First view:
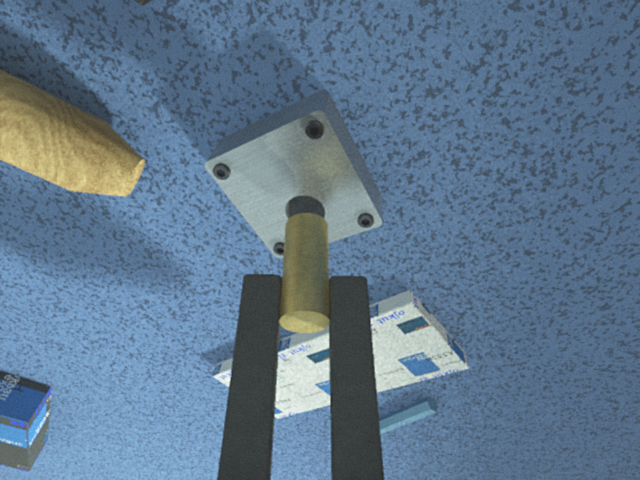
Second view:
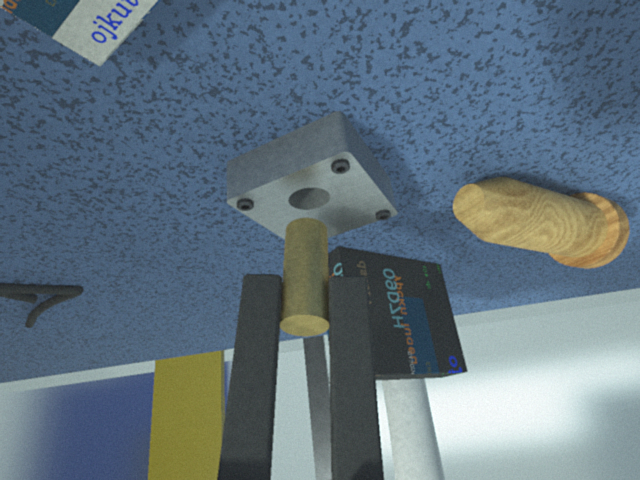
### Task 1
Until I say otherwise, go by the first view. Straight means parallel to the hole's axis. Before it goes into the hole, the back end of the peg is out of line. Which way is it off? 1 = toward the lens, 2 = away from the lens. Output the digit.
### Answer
2
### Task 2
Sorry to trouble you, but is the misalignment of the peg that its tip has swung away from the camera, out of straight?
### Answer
No
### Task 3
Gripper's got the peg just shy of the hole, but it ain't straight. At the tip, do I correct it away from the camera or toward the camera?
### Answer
Away
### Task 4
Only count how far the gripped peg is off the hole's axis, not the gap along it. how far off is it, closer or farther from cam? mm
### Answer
closer, 3 mm
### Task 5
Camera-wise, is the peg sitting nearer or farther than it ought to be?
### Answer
nearer
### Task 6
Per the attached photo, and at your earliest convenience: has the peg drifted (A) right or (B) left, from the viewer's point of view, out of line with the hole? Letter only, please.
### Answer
A
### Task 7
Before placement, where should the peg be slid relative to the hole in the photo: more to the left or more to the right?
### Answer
It should be slid more to the left.
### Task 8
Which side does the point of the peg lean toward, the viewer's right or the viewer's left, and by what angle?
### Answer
The viewer's left, 8°
